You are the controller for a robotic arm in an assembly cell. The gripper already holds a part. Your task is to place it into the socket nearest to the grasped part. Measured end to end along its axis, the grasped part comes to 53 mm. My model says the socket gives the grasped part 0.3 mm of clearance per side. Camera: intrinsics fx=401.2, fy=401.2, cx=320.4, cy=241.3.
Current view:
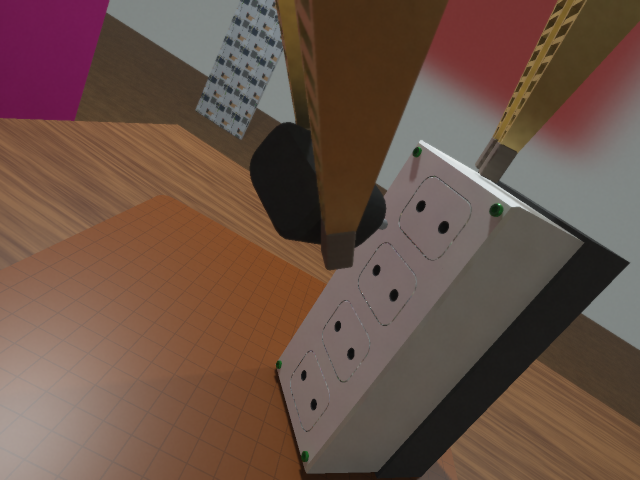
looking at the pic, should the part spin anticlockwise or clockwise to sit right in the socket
anticlockwise
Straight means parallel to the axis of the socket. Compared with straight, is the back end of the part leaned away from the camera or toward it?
Toward the camera
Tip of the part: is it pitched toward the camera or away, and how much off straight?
Away, 22°
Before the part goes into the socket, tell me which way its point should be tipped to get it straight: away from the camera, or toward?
Toward
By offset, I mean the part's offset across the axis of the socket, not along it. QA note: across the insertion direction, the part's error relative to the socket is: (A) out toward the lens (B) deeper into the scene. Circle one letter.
B
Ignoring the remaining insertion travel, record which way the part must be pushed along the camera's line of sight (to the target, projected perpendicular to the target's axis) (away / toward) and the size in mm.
Toward, 3.2 mm
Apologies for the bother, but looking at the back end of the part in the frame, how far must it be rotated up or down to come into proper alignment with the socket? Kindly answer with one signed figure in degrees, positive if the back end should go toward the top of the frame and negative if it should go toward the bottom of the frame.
+2°
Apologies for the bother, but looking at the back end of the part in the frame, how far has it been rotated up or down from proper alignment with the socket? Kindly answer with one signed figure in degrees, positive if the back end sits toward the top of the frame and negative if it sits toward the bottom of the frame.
-2°
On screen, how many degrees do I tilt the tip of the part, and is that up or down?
2°, down
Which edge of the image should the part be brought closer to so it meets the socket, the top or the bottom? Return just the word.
top
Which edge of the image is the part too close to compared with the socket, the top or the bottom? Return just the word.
bottom
